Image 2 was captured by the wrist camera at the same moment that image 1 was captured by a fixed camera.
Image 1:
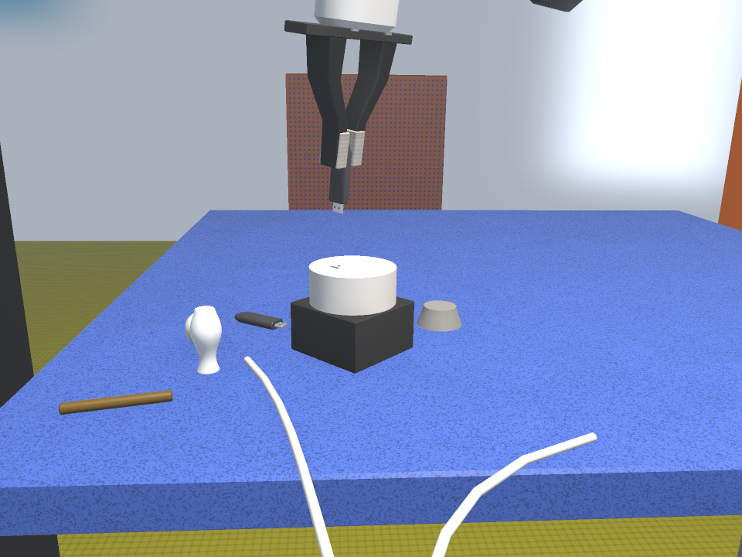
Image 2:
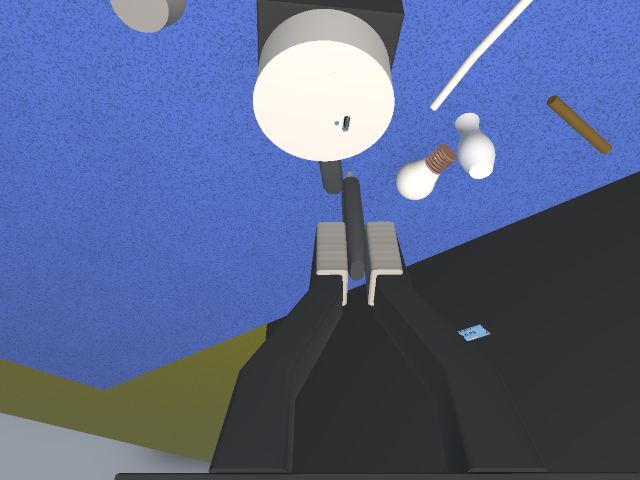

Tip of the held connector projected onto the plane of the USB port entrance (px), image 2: [347, 117]
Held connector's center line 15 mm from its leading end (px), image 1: [339, 190]
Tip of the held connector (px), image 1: [337, 212]
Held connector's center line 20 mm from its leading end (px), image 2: [352, 214]
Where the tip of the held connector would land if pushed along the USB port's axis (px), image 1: [337, 268]

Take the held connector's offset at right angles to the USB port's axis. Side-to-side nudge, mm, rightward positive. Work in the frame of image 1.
-2.2 mm
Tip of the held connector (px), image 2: [349, 179]

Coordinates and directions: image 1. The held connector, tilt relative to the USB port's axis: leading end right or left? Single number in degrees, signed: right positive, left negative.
-4

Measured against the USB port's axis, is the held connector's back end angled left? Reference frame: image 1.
No
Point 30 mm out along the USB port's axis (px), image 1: [334, 224]

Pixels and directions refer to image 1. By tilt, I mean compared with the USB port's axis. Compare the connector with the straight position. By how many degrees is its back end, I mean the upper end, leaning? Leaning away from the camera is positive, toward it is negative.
-5°

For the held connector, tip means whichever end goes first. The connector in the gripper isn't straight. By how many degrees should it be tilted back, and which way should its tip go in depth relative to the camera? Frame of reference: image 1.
5°, tip toward the camera

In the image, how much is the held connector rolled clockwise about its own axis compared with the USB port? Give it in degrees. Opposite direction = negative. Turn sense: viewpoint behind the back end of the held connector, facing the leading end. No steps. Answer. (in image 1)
-6

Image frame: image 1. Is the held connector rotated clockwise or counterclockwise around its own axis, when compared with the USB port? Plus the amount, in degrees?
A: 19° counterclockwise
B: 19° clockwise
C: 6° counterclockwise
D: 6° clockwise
C
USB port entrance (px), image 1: [334, 267]

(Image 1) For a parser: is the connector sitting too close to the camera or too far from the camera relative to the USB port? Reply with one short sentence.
It is too close to the camera.
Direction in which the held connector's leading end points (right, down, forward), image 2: [-0.01, -0.72, 0.70]
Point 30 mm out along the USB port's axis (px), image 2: [347, 170]
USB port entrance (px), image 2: [346, 123]

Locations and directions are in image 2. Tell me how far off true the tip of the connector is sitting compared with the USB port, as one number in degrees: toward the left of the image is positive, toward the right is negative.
2°

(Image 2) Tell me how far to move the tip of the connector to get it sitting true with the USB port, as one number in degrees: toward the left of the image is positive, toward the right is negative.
-2°
